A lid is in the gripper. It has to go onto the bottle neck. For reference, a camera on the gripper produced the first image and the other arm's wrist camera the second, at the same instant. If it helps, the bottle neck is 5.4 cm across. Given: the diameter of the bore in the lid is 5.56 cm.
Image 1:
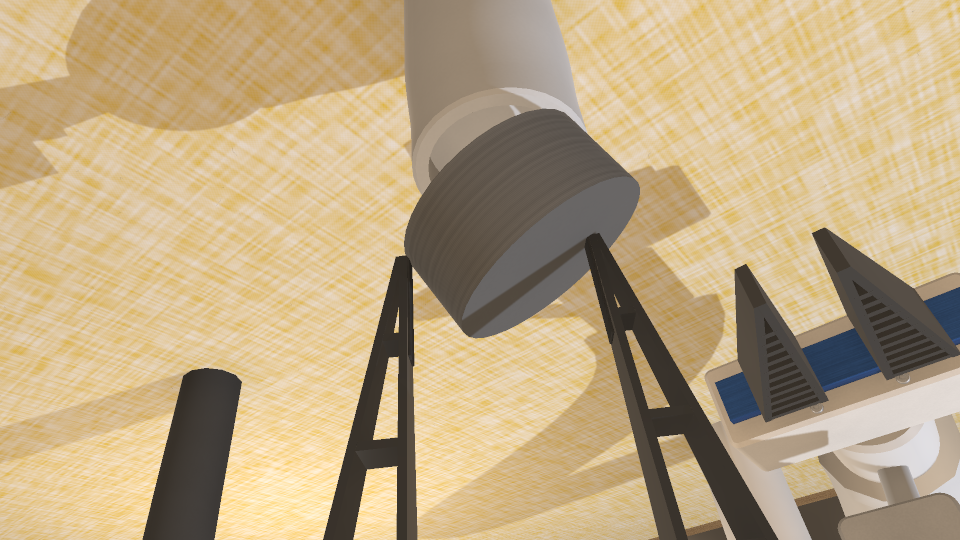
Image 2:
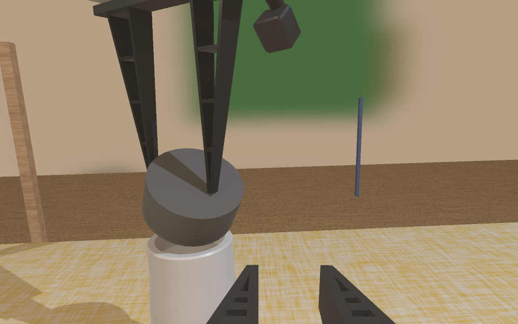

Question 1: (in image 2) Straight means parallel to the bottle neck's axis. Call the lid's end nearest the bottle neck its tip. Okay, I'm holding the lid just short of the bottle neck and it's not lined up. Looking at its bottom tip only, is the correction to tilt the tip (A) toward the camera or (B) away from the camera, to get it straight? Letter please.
A
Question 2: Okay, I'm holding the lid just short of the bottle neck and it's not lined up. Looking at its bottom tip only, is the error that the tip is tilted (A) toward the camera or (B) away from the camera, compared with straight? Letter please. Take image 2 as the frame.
B
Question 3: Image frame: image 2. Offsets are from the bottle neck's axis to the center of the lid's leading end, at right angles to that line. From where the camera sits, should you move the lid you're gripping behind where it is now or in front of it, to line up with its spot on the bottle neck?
In front
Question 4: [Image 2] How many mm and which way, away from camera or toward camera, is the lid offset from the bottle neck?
6.6 mm away from the camera.
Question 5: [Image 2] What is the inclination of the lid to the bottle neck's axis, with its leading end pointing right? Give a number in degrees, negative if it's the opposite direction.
-12
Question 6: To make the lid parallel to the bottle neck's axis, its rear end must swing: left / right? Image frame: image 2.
left
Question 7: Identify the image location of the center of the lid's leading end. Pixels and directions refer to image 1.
(493, 196)
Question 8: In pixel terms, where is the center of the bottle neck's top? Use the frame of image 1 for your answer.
(501, 167)
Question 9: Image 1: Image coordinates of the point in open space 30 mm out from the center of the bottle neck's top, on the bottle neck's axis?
(513, 241)
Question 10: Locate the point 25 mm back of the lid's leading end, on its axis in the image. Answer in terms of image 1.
(550, 260)
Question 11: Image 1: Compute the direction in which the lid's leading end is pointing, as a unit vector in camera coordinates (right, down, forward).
[-0.59, -0.72, 0.37]
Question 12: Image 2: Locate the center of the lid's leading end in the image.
(189, 208)
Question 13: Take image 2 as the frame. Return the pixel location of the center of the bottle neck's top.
(190, 237)
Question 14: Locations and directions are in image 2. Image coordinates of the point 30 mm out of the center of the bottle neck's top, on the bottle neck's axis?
(187, 192)
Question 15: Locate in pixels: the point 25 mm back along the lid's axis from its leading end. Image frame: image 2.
(196, 181)
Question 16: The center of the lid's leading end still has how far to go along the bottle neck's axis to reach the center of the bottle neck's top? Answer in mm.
17.5 mm
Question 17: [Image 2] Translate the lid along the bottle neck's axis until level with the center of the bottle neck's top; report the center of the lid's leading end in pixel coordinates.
(191, 233)
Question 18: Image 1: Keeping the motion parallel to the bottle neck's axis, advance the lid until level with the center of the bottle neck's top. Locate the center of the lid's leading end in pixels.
(487, 155)
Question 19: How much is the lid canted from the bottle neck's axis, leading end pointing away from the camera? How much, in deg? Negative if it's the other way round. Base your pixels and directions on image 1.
-16
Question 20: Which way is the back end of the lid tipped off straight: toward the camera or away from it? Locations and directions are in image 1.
The back end is tipped away from the camera.
